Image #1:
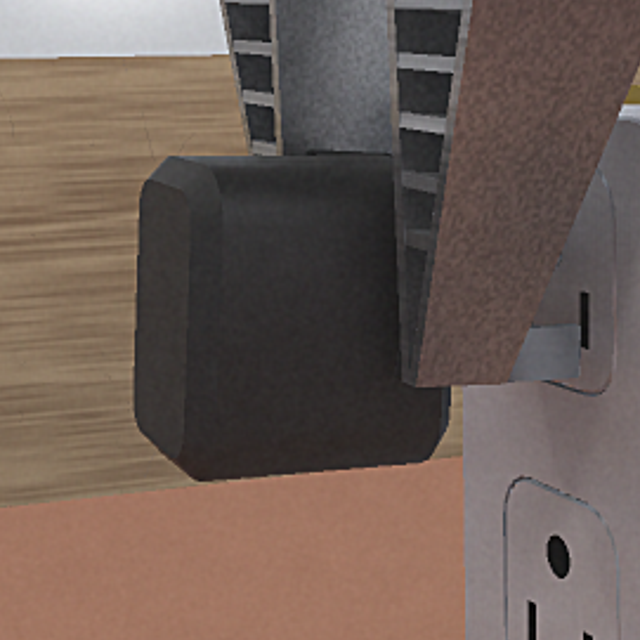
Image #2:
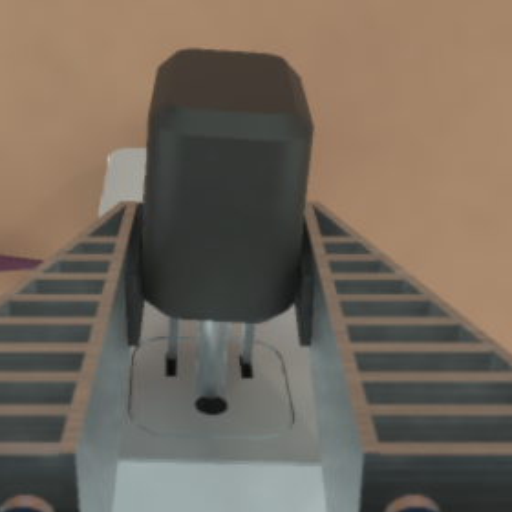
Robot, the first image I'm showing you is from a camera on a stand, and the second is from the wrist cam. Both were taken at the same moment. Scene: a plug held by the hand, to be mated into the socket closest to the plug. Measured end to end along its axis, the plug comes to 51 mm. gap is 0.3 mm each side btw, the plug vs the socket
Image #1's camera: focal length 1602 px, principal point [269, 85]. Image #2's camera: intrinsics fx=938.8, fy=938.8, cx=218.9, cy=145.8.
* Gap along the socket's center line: 0 mm
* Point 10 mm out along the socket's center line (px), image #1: [484, 276]
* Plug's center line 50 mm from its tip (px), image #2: [230, 84]
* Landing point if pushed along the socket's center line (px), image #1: [555, 298]
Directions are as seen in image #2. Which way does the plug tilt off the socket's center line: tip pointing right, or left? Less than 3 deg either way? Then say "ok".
ok
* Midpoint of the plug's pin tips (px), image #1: [551, 298]
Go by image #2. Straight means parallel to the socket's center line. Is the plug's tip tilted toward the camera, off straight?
No.
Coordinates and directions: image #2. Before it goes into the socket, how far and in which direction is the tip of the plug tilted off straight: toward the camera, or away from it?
2° away from the camera
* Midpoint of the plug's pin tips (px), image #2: [209, 369]
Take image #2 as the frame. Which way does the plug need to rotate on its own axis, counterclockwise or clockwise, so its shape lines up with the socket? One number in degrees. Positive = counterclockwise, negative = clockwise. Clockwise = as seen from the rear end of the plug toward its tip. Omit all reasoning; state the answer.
3
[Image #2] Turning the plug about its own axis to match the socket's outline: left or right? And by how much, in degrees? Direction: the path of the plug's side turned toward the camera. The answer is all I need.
Right, 3 deg
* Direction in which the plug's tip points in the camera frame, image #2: [-0.07, 0.93, 0.37]
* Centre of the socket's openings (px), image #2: [209, 383]
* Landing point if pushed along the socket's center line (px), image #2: [208, 372]
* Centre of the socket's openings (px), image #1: [554, 271]
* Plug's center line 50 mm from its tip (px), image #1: [168, 314]
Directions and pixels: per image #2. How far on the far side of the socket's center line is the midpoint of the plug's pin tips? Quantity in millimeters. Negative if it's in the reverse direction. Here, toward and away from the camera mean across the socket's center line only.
3
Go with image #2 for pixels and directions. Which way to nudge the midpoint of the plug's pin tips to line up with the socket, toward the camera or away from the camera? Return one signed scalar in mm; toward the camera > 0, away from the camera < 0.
3
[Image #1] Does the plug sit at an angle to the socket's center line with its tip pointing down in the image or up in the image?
Down
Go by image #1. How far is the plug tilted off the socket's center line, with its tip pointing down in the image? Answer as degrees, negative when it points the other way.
2
